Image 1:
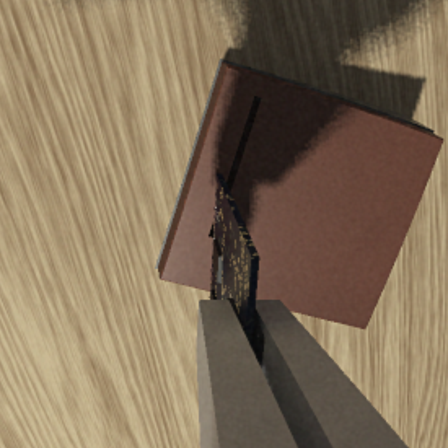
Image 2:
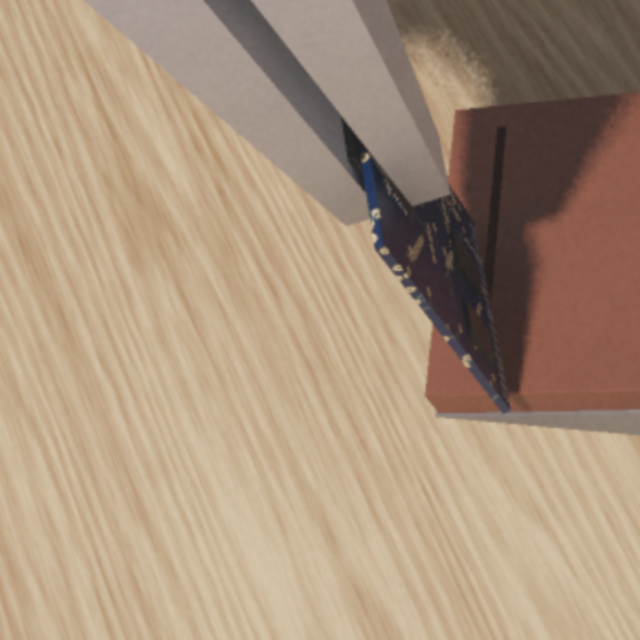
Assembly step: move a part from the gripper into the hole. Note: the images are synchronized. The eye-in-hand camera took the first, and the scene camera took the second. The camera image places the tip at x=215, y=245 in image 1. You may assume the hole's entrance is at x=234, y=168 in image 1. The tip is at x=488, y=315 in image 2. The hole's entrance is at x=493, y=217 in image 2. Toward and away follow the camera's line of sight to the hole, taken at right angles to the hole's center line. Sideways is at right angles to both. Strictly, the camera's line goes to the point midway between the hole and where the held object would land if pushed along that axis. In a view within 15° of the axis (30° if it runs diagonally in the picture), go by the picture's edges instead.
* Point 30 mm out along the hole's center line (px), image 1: x=255, y=204
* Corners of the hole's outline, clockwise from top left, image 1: x=254, y=95, x=261, y=97, x=214, y=238, x=208, y=236
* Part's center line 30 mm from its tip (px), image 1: x=228, y=289
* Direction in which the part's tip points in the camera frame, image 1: [0.03, -0.37, 0.93]
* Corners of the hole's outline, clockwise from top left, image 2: x=497, y=127, x=506, y=126, x=490, y=313, x=480, y=313
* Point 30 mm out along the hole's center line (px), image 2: x=447, y=134
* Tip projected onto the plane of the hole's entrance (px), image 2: x=491, y=319
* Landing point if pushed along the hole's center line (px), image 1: x=214, y=242
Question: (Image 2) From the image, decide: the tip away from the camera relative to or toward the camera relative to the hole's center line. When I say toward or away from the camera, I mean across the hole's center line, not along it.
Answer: Toward
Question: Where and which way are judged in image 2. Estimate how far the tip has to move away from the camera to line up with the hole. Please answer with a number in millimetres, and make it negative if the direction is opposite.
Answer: 19.1
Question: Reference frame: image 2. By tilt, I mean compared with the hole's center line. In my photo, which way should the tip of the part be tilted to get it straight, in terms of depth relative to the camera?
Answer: Away from the camera
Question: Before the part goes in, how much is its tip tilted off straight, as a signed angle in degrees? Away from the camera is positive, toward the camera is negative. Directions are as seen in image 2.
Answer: -2°
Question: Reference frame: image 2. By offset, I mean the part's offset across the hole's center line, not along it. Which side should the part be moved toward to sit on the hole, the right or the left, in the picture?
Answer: right
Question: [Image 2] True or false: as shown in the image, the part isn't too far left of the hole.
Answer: False
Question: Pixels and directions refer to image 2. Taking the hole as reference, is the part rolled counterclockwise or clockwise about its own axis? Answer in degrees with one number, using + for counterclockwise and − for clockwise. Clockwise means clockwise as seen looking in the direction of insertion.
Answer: 15
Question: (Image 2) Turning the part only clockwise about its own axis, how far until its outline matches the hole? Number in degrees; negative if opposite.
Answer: 15
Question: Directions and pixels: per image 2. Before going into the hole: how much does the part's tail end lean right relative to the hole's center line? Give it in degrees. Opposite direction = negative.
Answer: -1
